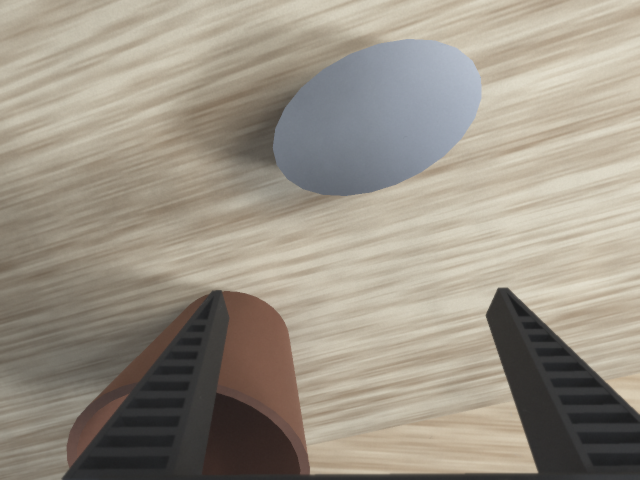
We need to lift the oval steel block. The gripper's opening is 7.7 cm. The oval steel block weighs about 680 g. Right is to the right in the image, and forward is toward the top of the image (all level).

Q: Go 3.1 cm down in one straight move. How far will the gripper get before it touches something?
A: All the way
